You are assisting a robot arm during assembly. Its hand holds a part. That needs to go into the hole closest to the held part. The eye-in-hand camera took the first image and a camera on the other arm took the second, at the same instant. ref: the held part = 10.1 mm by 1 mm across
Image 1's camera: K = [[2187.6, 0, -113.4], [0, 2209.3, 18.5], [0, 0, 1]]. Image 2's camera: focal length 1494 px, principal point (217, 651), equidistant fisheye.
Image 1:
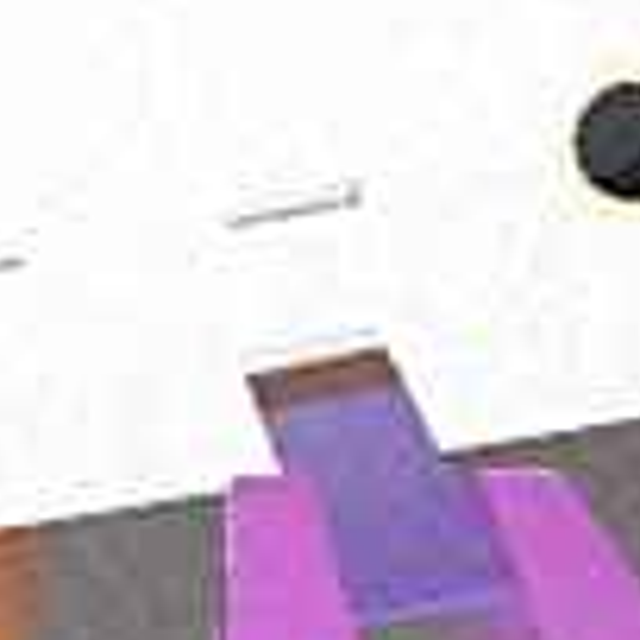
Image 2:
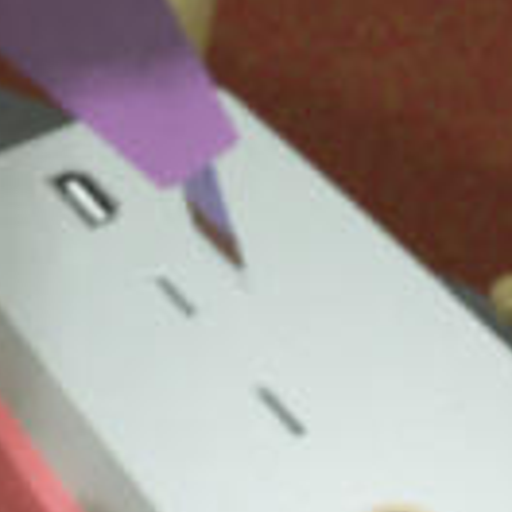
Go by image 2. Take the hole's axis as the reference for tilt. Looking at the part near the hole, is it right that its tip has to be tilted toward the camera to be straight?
Yes
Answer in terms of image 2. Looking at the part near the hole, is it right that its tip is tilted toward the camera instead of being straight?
No
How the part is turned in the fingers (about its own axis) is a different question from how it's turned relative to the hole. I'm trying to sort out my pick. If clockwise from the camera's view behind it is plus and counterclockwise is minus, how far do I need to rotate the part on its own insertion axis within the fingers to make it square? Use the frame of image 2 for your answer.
12.2°
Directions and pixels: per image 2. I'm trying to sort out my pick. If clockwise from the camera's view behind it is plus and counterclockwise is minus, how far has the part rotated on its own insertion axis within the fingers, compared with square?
-12.2°
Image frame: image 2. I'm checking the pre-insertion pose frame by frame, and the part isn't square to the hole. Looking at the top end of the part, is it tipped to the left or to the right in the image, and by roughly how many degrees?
To the left, about 9.3°
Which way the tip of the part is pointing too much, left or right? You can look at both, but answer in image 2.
It points too much to the right.
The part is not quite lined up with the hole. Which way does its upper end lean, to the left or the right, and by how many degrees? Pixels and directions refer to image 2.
To the left, 9.3°
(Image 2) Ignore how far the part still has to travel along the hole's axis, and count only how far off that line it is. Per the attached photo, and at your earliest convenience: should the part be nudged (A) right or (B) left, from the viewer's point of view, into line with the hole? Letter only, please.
A
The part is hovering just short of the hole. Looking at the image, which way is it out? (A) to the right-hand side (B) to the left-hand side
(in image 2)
B
